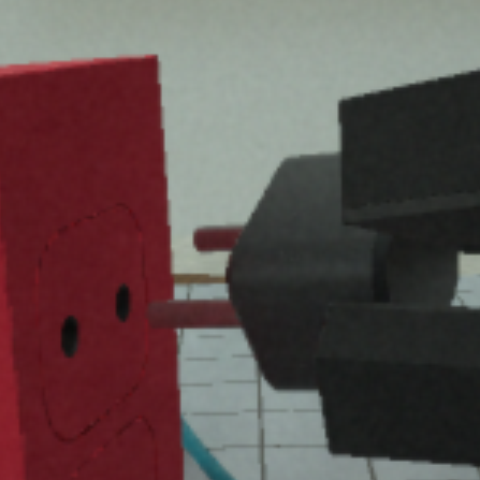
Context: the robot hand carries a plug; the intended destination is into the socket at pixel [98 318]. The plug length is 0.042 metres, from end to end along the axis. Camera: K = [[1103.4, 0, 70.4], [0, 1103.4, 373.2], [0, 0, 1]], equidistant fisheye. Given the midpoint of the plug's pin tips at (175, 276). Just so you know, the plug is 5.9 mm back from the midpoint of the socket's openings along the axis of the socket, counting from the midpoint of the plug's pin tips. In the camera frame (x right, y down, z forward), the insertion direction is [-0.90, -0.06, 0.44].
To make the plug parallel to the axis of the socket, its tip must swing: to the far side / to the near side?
near side
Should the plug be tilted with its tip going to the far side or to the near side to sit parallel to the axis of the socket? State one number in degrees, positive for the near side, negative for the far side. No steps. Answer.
11
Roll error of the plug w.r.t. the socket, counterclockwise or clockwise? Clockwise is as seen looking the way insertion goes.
counterclockwise
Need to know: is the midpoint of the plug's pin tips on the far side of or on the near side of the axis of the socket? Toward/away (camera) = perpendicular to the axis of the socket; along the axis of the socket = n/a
far side
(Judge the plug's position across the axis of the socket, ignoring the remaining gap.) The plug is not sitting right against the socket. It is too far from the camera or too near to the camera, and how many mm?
Too far from the camera, by 16.3 mm.
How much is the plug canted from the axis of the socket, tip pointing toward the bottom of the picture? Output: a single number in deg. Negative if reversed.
3
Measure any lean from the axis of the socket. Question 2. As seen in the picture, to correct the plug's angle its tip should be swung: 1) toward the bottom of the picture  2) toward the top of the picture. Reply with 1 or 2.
2
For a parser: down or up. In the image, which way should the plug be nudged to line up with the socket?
down
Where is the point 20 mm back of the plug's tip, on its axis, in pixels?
(289, 271)
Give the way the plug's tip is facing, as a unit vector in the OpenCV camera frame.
[-0.80, -0.01, 0.60]
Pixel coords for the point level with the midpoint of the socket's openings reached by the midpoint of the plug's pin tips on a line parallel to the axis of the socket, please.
(141, 275)
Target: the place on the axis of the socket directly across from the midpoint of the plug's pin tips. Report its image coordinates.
(134, 320)
